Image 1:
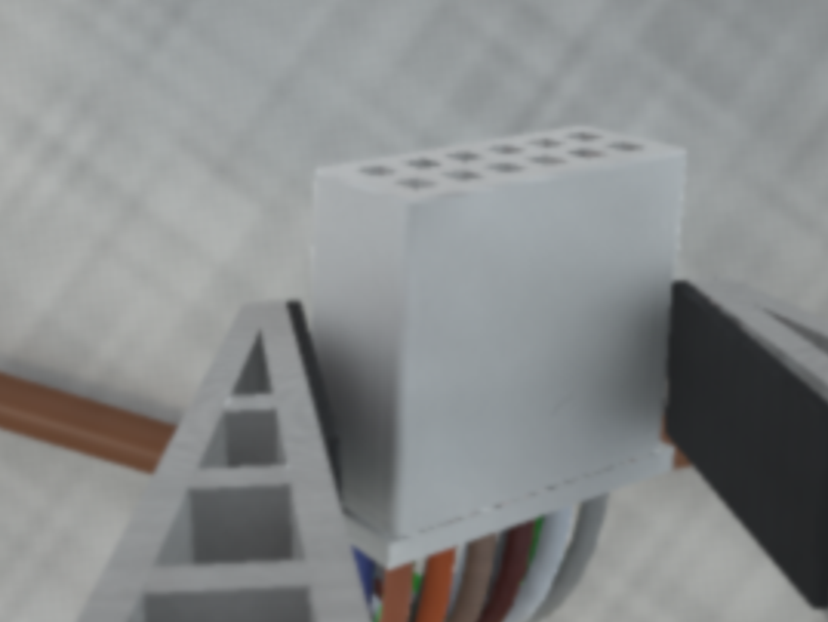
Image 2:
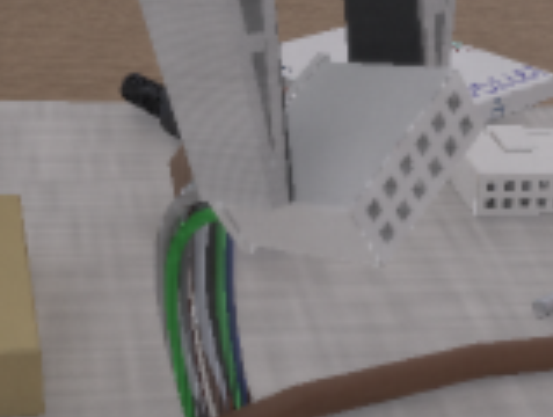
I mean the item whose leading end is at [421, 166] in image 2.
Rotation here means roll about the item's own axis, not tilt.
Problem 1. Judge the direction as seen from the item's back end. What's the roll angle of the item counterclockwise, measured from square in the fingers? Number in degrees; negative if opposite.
-32
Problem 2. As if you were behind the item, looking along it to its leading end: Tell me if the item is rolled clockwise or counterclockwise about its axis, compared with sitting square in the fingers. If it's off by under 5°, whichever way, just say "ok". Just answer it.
Clockwise
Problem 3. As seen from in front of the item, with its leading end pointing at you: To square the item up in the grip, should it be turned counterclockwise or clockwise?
Clockwise
